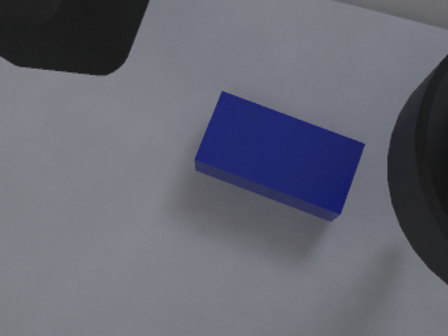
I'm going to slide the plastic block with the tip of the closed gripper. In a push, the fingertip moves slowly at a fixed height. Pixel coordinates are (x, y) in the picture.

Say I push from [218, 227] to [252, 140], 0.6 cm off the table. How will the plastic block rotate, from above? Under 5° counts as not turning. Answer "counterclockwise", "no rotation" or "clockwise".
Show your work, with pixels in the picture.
In the picture, it goes mostly up.
The center of mass is at [277, 157].
The push's line passes left of the center of mass.
Pushing up, left of the center of mass, turns it clockwise.
Answer: clockwise
